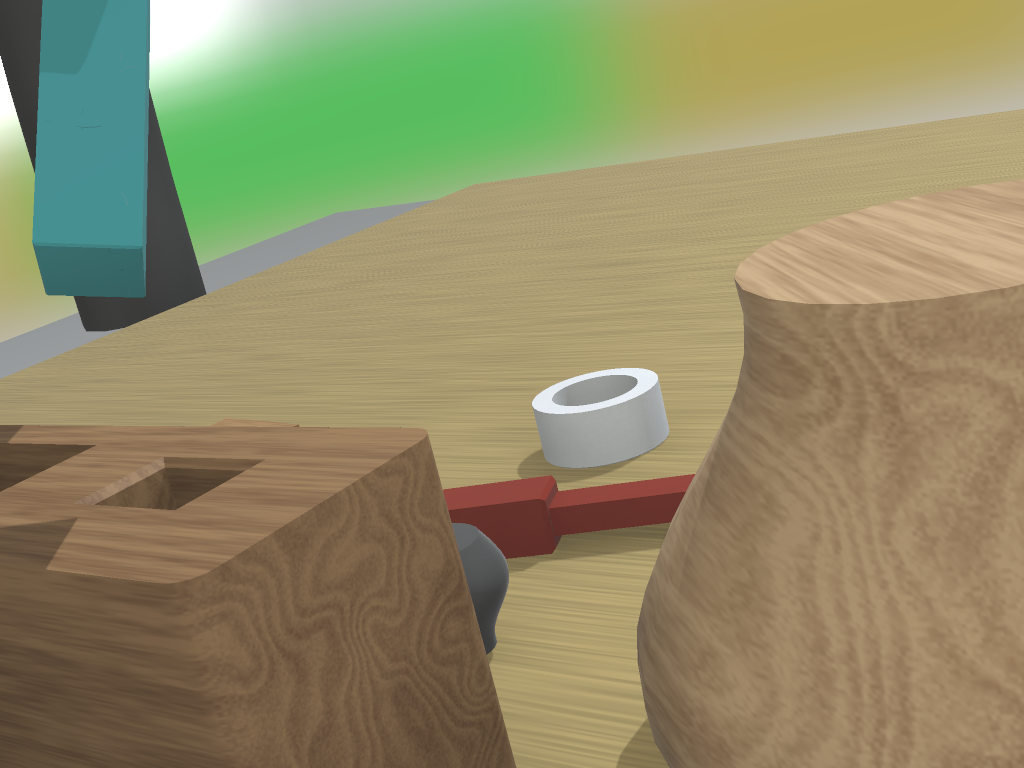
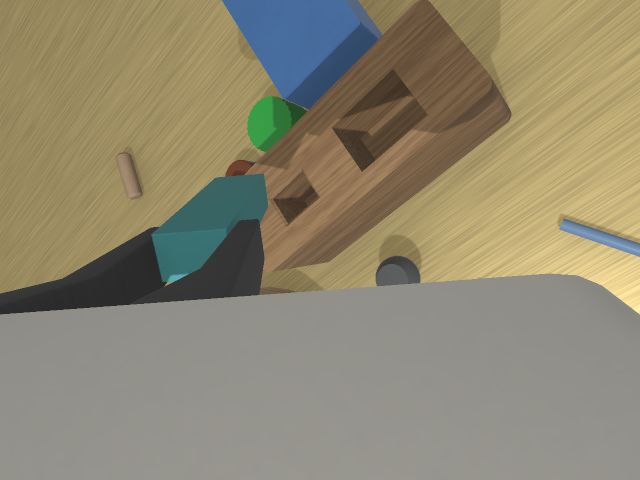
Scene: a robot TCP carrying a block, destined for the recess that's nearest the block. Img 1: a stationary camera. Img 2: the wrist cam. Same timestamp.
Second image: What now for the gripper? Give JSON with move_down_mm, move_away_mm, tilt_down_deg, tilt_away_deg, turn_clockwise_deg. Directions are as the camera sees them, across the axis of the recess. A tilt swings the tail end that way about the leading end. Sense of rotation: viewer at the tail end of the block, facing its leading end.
{"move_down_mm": 0.7, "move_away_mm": -3.9, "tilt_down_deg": -15, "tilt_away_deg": 30, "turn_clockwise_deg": -36}
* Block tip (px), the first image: (92,273)
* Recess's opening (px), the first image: (168,481)
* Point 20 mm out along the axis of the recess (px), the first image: (126,351)
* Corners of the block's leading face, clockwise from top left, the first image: (32,244), (142,248), (145,298), (45,295)
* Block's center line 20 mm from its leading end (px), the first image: (96,138)
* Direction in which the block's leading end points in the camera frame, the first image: [0.06, 0.96, -0.27]
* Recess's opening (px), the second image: (293,197)
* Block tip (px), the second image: (242,191)
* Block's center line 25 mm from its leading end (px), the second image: (229,208)
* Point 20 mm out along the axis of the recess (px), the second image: (268,195)
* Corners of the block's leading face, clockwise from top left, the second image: (215,177), (264,173), (268,205), (221,209)
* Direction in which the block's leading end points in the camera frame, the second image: [0.00, -0.36, 0.93]
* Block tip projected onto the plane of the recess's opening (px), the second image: (286,195)
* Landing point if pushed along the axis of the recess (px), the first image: (163,491)
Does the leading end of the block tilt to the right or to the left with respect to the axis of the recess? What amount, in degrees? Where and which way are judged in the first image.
18° left
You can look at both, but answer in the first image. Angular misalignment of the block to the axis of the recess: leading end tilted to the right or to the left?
Left
